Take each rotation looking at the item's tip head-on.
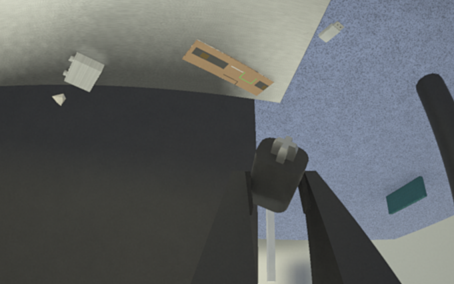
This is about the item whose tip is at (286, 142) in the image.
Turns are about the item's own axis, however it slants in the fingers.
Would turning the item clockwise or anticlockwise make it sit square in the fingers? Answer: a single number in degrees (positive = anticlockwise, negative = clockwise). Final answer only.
+26.0

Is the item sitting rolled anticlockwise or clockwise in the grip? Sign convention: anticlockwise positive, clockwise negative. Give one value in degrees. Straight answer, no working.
-26.0
